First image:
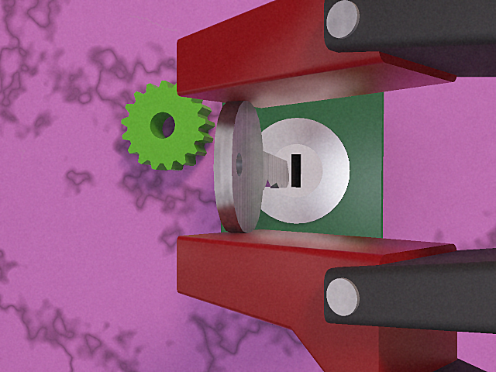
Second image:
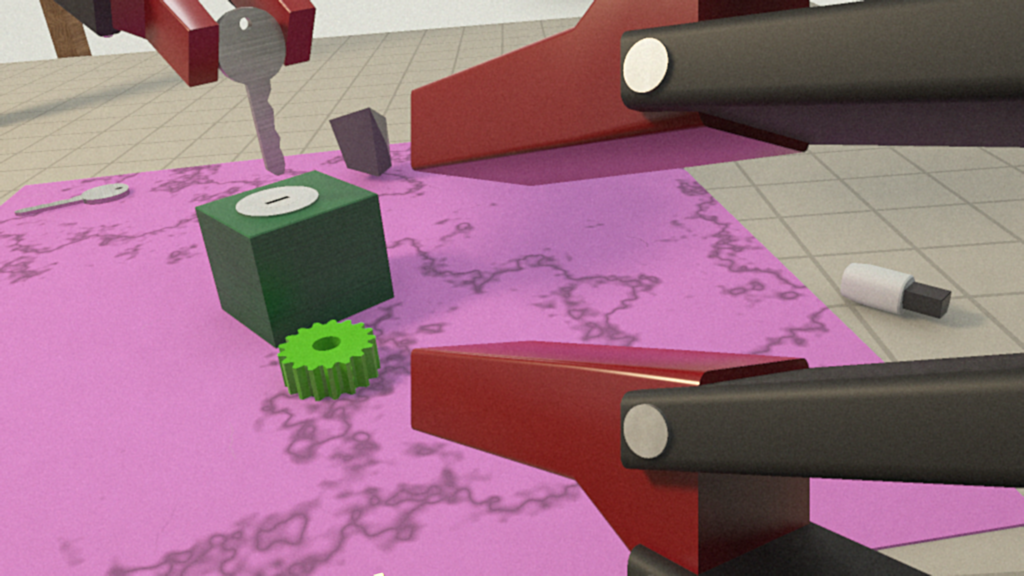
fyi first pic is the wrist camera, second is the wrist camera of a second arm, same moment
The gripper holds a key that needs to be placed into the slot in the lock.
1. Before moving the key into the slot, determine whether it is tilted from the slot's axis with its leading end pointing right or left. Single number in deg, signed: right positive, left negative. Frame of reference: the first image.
1

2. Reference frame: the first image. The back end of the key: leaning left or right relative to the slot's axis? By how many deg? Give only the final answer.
left, 1°

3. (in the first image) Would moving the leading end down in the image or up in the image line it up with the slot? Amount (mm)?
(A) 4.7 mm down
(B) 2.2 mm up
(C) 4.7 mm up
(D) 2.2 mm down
B

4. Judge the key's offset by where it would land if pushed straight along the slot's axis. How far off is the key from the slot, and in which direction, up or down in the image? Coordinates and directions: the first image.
2.2 mm down

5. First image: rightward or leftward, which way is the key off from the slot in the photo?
leftward

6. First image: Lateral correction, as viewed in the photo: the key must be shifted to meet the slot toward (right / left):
Right

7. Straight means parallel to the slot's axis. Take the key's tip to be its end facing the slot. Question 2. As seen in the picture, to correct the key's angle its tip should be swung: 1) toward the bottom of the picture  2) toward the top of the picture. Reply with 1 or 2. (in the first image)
2

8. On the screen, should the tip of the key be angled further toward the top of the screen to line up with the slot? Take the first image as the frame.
Yes
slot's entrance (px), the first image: [296, 170]
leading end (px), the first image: [284, 178]
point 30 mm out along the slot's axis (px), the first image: [276, 167]
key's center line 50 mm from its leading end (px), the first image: [232, 165]
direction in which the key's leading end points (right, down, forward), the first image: [0.24, 0.03, 0.97]
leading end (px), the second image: [279, 174]
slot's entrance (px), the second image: [277, 200]
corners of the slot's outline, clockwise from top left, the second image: [264, 203], [287, 195], [290, 197], [267, 204]
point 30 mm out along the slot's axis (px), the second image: [259, 116]
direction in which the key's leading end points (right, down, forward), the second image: [0.09, 0.87, 0.48]
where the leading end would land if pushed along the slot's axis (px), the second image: [285, 199]
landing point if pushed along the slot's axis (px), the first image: [290, 178]

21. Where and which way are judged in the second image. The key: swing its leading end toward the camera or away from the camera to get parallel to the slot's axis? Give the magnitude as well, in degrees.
toward, 2°

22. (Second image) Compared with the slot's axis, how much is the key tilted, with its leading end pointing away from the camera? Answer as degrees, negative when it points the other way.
2
